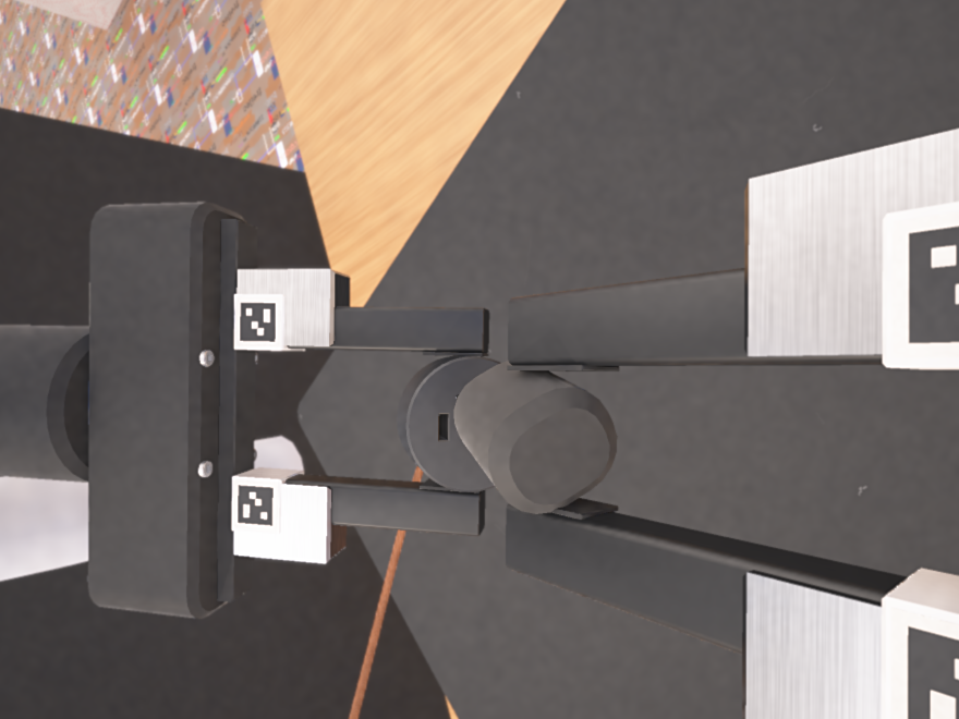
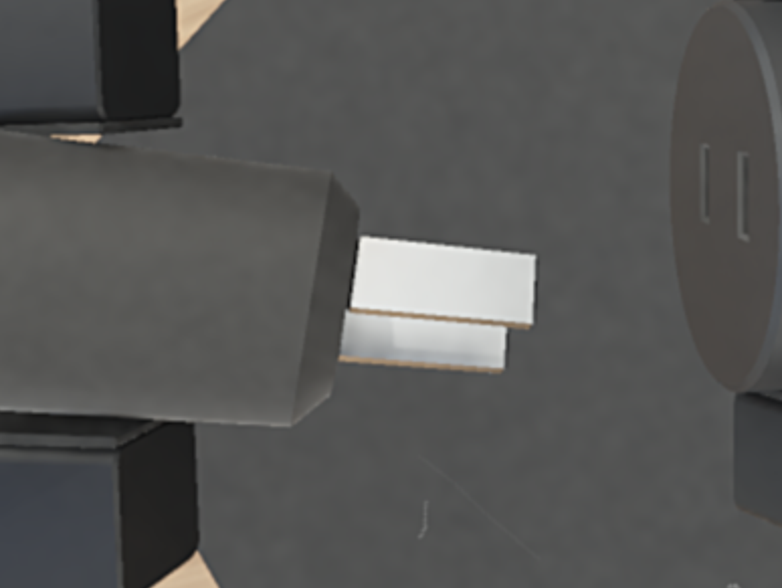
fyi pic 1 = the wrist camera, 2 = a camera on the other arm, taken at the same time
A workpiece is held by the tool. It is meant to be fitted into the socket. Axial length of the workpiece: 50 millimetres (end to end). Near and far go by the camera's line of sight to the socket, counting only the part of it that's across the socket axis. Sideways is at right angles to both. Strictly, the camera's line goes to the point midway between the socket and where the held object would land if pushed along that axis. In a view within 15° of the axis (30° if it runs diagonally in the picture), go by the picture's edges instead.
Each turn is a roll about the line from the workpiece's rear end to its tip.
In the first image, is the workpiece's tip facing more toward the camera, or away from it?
Away

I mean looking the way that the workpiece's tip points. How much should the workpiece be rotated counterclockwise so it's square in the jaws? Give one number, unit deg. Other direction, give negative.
-31

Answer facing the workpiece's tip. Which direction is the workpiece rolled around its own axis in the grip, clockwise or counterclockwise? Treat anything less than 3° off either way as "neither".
Clockwise

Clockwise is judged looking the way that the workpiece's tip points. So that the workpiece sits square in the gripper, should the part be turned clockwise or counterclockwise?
Clockwise
